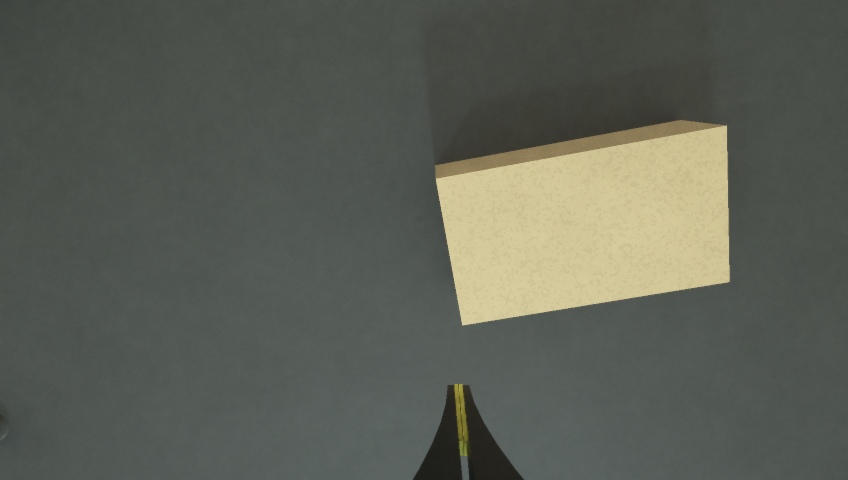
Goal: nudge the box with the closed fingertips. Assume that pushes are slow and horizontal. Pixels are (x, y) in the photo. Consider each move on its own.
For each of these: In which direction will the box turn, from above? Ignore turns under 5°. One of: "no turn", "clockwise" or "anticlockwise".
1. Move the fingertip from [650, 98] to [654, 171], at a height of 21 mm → clockwise
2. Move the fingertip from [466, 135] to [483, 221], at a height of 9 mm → anticlockwise
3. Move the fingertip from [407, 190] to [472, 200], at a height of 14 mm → no turn
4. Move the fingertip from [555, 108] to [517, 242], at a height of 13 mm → anticlockwise
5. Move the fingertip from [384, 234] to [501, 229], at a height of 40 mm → no turn
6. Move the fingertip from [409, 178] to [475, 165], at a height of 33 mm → clockwise
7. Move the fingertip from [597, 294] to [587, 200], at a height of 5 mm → anticlockwise
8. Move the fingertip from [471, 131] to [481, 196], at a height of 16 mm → anticlockwise
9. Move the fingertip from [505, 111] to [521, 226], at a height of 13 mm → anticlockwise
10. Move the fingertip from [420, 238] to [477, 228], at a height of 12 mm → no turn
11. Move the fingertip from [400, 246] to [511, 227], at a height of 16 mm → no turn
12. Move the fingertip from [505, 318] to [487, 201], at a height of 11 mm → clockwise
